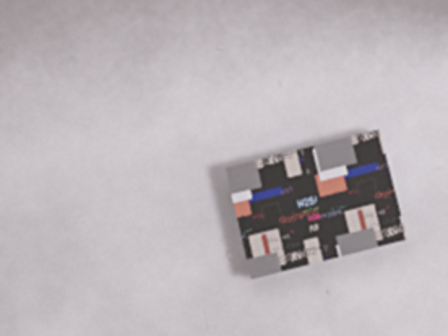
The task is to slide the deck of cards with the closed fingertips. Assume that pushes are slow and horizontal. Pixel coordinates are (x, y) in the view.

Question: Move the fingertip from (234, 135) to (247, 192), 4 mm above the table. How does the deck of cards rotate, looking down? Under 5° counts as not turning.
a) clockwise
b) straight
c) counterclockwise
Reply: c

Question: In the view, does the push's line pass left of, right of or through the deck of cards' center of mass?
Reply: Left of it
